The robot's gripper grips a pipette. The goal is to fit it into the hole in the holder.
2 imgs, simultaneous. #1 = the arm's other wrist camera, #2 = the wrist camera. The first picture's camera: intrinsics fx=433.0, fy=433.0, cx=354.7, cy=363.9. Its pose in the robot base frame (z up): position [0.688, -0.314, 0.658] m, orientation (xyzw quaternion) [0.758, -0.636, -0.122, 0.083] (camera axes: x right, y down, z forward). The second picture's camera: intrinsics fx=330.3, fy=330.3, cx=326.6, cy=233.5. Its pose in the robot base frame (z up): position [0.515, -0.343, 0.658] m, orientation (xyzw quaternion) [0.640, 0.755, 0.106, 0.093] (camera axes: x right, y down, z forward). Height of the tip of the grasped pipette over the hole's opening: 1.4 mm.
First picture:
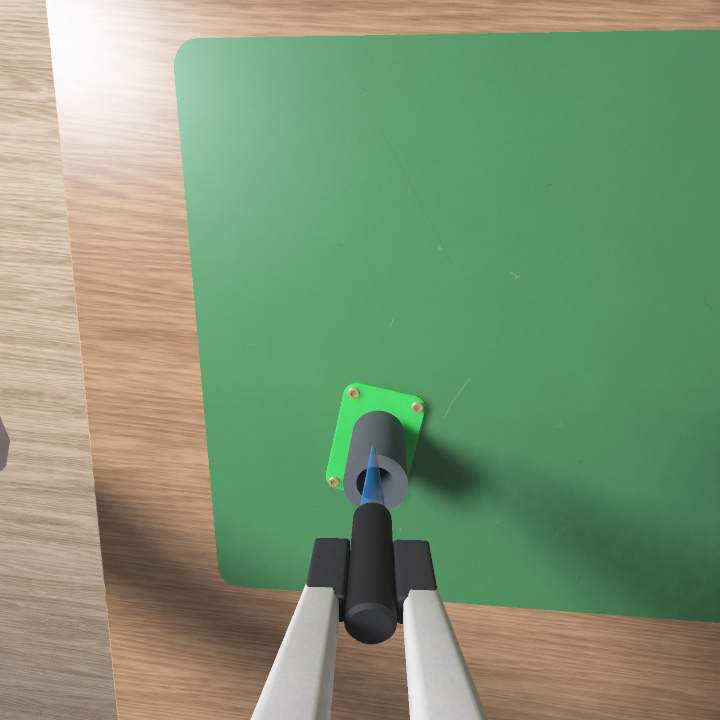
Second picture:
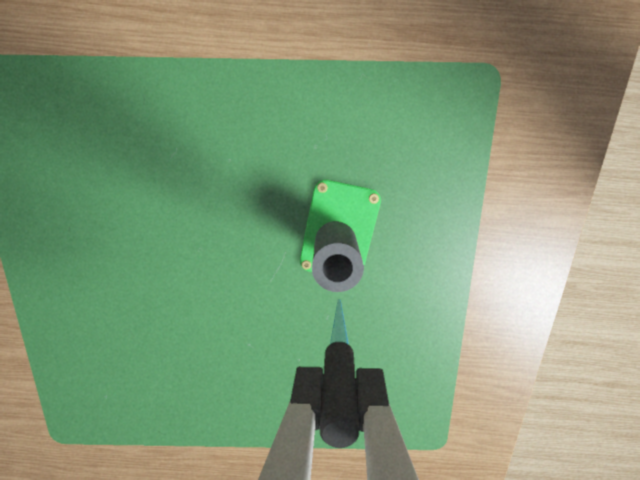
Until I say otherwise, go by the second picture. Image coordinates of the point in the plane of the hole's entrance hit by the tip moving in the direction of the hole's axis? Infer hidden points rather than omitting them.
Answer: x=339, y=299
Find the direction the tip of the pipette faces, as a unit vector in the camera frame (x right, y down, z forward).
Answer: [0.03, -0.27, 0.96]
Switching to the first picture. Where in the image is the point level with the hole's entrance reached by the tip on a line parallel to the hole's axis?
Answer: x=373, y=445
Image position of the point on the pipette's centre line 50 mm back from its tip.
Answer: x=372, y=520
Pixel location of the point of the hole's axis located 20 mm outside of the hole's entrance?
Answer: x=373, y=511
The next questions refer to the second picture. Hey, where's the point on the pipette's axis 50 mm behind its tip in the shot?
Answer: x=339, y=355
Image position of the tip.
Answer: x=339, y=300
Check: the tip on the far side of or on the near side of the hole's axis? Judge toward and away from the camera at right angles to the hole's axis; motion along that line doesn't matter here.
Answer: far side
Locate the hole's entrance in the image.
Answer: x=337, y=268
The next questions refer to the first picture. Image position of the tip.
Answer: x=373, y=447
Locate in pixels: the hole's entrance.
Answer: x=375, y=484
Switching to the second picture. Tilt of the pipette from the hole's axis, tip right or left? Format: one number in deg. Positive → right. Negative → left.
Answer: 2
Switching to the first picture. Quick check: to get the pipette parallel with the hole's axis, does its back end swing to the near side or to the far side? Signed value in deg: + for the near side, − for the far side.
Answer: 0
